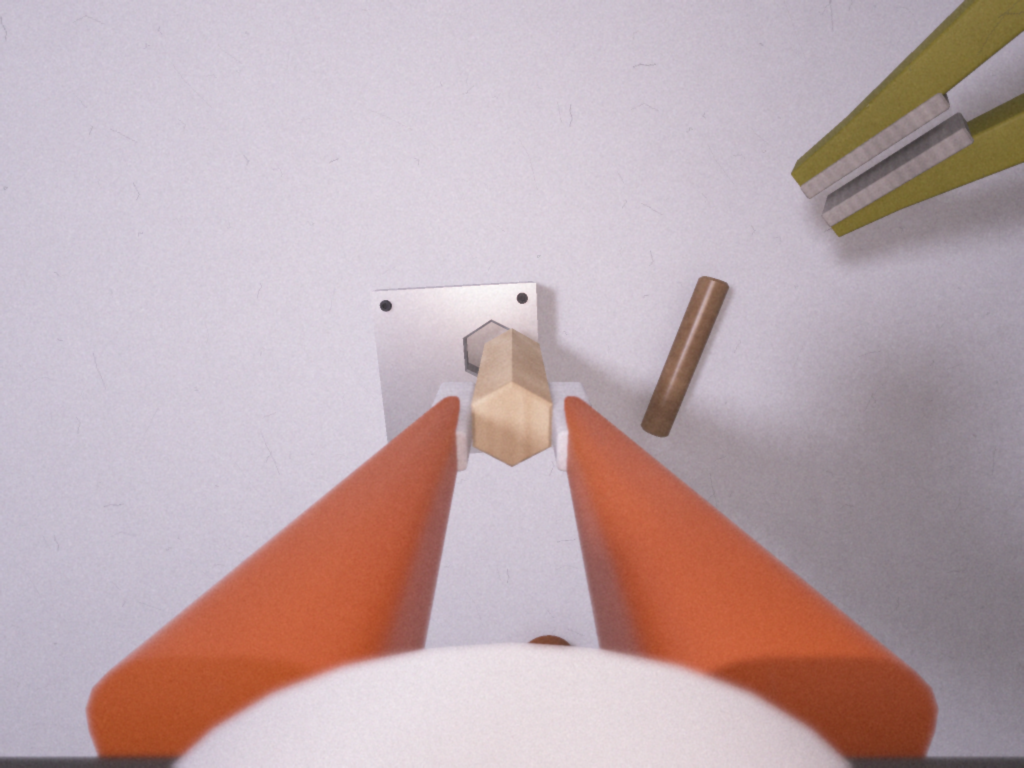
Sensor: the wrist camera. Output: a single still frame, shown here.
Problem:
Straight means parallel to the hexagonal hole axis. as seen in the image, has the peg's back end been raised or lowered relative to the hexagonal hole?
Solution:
it's been lowered.

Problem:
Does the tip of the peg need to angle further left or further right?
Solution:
Further left

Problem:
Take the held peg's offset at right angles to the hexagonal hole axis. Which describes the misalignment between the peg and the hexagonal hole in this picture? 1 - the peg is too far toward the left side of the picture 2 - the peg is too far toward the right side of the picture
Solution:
2

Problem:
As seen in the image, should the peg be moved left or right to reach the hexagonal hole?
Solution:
Left

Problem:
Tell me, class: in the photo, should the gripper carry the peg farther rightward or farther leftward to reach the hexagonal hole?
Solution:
It should carry it farther leftward.

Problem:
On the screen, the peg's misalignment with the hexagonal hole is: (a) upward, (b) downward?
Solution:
(b) downward

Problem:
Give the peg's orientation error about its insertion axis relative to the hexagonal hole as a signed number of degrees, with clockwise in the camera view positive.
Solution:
3°

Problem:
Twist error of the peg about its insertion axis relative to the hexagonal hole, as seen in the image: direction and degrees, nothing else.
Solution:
clockwise 3°

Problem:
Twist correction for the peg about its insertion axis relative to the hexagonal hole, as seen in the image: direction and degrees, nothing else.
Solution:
counterclockwise 3°
